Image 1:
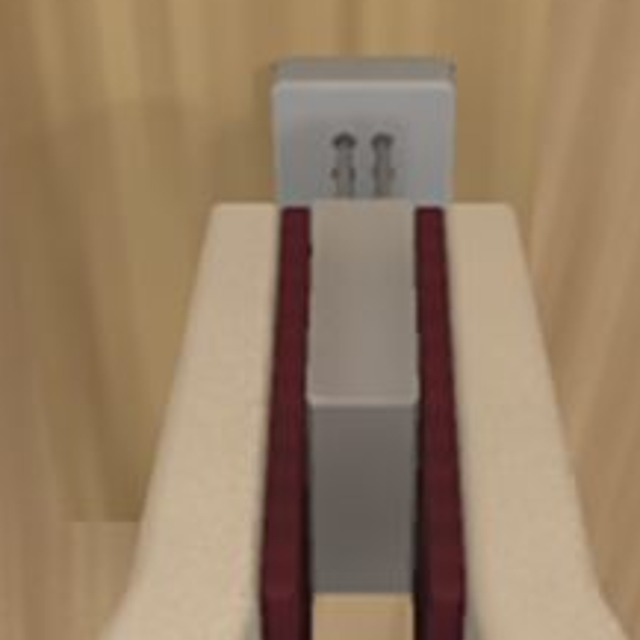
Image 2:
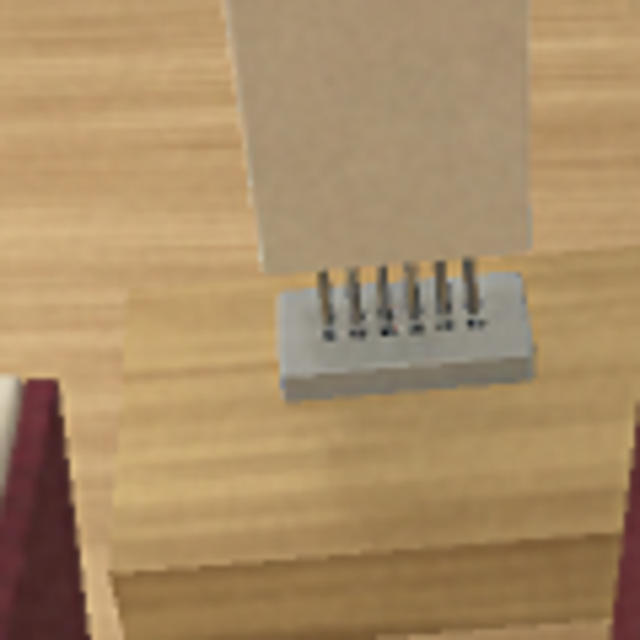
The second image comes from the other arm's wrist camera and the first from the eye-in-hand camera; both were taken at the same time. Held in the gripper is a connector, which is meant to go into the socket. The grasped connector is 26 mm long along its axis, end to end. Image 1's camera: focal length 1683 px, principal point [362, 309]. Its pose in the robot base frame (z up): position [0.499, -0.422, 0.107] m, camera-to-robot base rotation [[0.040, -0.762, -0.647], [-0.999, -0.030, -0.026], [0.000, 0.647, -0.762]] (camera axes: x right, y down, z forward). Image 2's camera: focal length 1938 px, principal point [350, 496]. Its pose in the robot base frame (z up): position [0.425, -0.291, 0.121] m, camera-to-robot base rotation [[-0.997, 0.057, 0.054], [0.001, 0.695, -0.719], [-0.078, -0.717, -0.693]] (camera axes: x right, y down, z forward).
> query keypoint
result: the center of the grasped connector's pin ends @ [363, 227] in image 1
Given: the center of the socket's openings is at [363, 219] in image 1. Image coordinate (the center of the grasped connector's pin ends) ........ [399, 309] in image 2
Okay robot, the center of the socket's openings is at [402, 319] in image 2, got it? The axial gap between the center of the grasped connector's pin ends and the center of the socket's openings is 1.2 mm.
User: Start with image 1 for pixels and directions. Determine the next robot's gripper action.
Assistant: It's lined up and straight, so push it straight in.
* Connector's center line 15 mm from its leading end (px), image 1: [362, 375]
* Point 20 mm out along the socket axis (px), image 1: [363, 420]
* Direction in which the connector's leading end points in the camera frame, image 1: [0.00, -0.65, 0.76]
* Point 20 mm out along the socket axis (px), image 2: [387, 128]
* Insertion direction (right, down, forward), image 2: [0.08, 0.72, 0.69]
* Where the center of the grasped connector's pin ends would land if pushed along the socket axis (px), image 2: [400, 320]
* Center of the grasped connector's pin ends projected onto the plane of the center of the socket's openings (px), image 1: [363, 217]
